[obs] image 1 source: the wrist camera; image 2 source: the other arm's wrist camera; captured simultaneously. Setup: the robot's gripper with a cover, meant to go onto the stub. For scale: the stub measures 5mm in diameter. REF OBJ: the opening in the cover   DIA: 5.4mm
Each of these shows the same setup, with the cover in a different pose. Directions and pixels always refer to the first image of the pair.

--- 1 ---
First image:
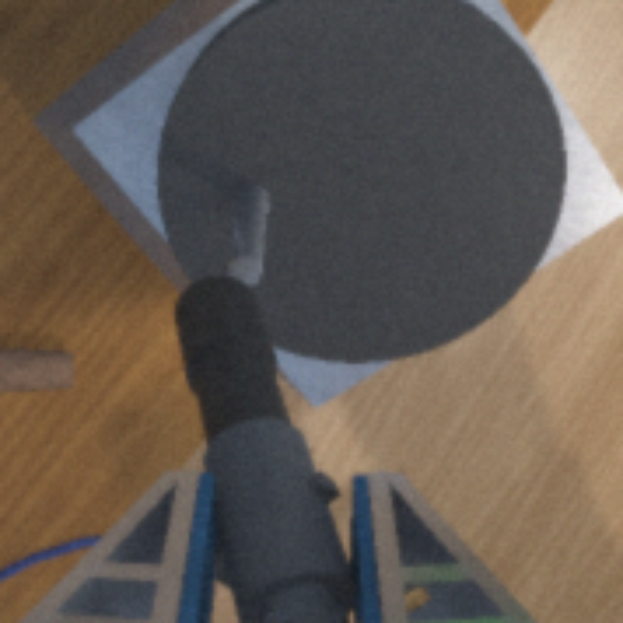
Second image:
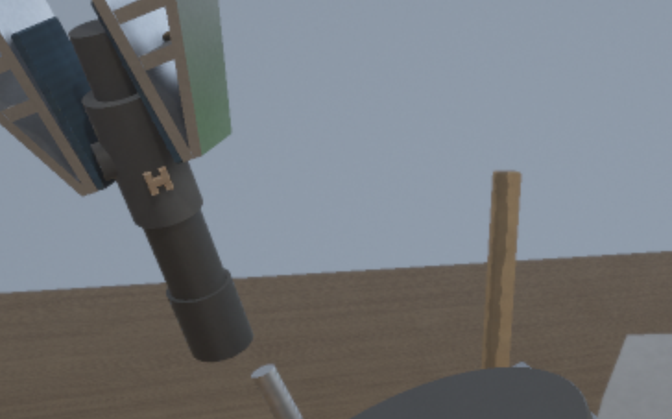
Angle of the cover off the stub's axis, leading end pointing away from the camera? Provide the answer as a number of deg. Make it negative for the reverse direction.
-5.4
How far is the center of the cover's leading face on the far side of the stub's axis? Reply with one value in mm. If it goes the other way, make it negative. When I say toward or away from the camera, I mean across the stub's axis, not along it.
2.5
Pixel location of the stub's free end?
(245, 272)
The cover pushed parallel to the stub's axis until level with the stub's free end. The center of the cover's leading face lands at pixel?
(220, 282)
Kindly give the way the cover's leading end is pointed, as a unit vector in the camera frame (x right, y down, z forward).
[-0.23, -0.45, 0.86]

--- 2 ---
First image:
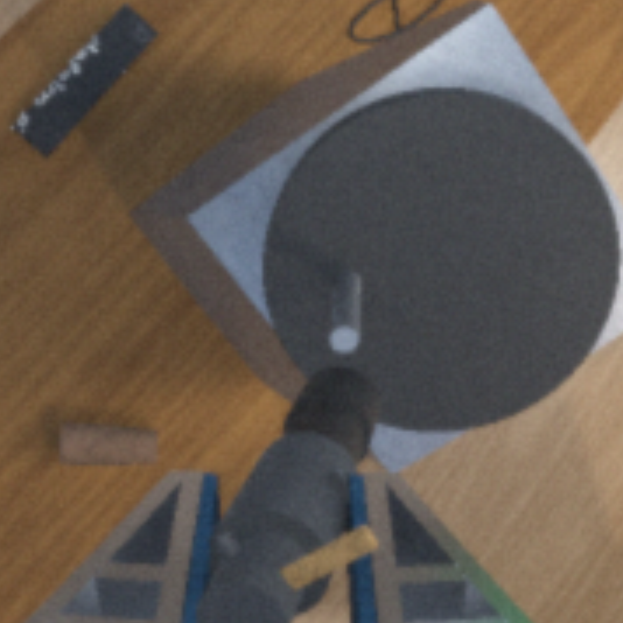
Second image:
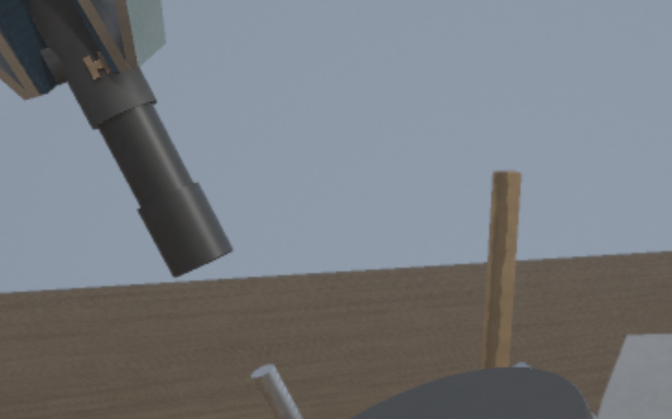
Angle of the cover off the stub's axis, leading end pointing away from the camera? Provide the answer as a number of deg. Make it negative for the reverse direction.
9.8
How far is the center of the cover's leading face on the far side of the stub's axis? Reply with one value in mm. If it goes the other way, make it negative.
0.0
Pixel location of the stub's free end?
(344, 339)
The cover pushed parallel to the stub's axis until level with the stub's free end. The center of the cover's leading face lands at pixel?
(344, 339)
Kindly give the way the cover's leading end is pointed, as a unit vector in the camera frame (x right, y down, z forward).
[0.18, -0.04, 0.98]

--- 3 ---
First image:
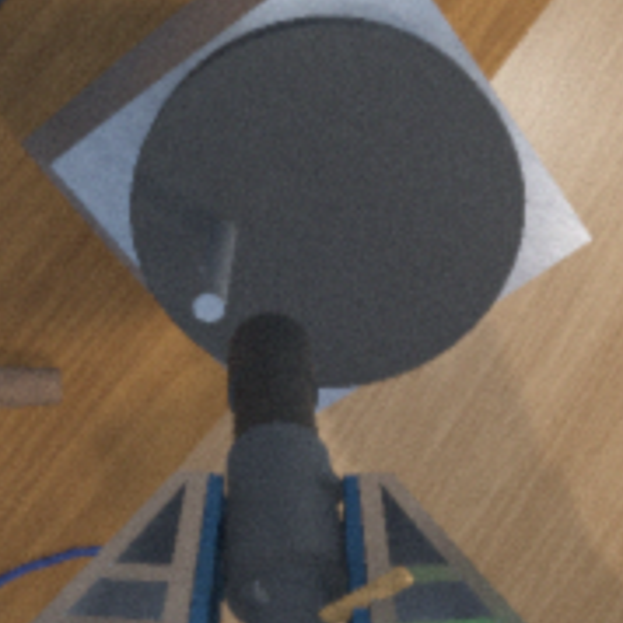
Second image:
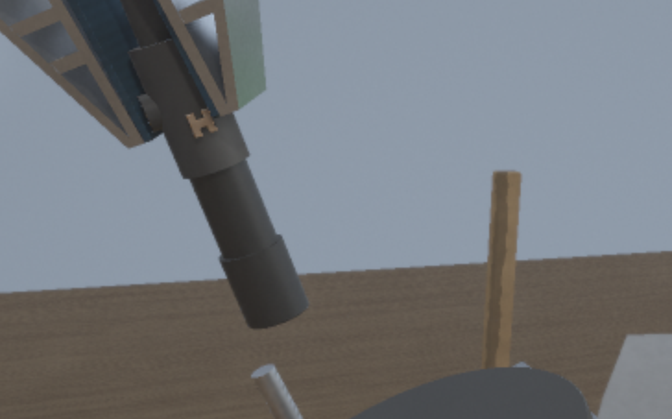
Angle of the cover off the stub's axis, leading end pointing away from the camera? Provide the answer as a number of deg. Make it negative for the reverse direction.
3.8
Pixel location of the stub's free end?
(208, 308)
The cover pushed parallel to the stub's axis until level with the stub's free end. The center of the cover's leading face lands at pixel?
(271, 313)
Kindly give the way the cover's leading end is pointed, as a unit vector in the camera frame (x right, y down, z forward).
[-0.06, -0.28, 0.96]

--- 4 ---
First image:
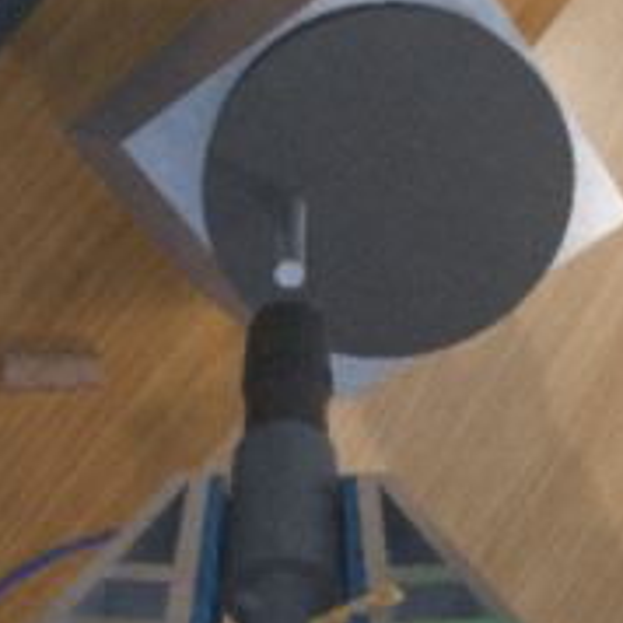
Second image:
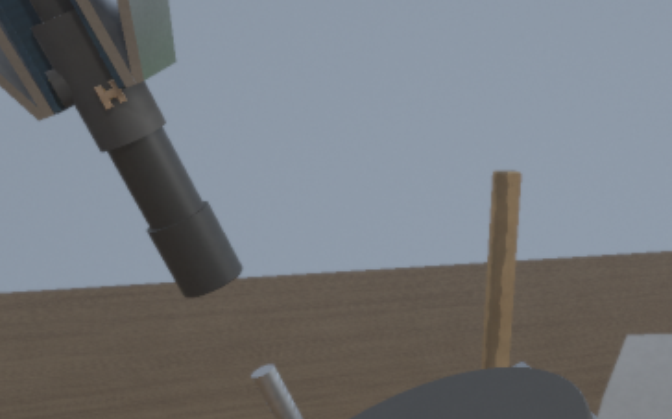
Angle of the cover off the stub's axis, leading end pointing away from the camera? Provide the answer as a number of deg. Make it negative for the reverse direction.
0.0
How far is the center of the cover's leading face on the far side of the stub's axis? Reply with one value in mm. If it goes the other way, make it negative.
0.0
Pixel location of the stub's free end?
(289, 274)
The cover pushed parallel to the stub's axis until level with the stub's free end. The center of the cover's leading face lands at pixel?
(289, 274)
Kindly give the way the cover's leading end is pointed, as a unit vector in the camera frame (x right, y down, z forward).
[0.00, -0.33, 0.94]

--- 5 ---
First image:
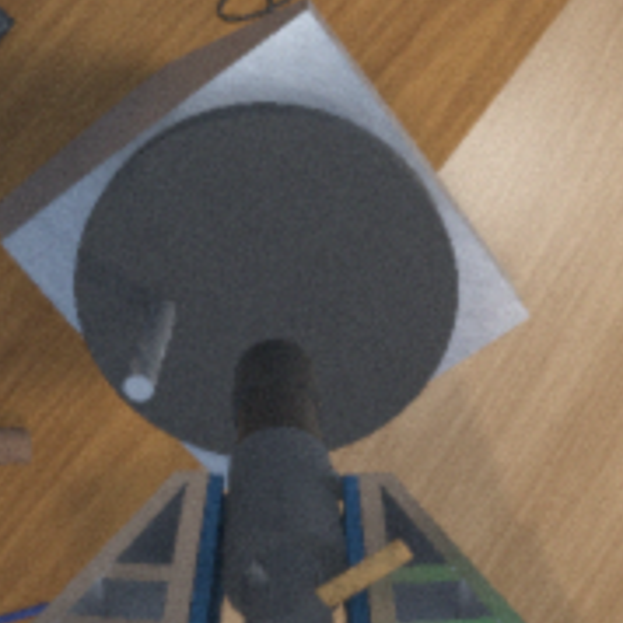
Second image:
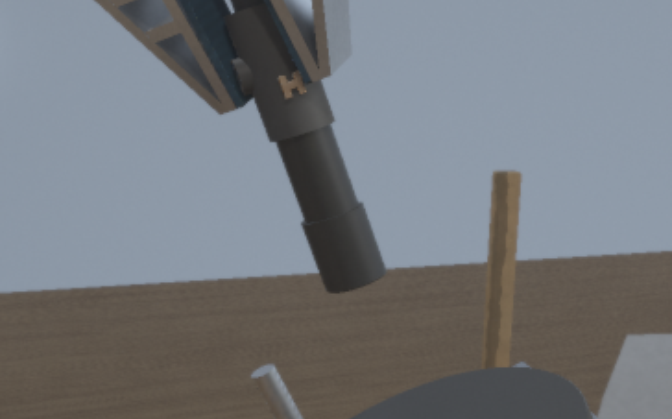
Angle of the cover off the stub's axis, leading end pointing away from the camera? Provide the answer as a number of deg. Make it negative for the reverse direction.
7.6
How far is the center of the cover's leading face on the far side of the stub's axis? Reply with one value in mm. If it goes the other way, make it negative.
-13.3
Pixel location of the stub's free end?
(138, 388)
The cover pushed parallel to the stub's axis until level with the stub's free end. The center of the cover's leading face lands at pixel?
(276, 345)
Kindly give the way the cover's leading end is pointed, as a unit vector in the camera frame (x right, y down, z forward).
[-0.05, -0.16, 0.99]
